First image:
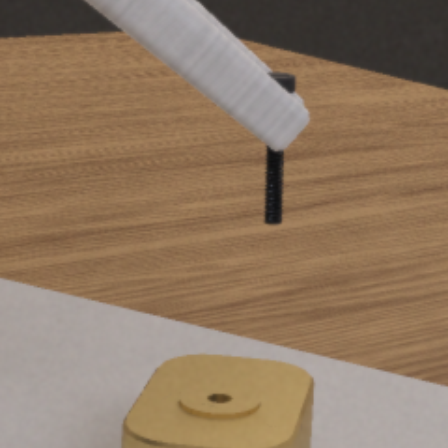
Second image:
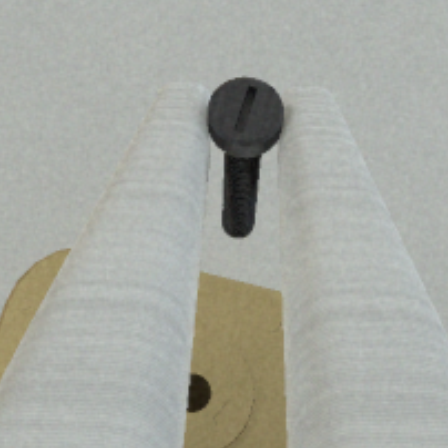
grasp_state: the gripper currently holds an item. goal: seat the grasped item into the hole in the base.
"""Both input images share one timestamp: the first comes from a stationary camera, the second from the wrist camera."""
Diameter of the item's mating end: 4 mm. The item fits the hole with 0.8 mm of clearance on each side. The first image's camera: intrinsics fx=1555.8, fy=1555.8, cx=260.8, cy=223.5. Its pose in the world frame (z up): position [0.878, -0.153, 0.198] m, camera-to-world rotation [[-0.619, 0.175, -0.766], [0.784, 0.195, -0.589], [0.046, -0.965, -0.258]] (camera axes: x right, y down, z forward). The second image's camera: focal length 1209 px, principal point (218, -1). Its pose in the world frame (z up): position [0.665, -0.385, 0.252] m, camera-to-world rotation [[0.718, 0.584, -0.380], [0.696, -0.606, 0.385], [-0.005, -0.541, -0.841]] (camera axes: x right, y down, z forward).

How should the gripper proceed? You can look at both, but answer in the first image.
Shift the item 9.7 mm left and 5.4 mm farther from the camera. Then slide it straight in.
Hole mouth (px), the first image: (219, 398)
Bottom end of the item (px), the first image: (273, 222)
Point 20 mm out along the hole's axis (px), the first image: (223, 311)
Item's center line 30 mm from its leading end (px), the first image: (276, 81)
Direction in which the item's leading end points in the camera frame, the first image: [-0.02, 0.96, 0.27]
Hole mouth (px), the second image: (192, 392)
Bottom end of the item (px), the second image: (238, 223)
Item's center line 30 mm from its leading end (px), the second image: (245, 114)
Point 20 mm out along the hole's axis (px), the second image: (188, 352)
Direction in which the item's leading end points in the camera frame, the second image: [-0.01, 0.52, 0.85]
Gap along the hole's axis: 41.8 mm
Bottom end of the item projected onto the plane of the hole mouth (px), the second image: (235, 331)
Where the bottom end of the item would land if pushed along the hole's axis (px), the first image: (263, 409)
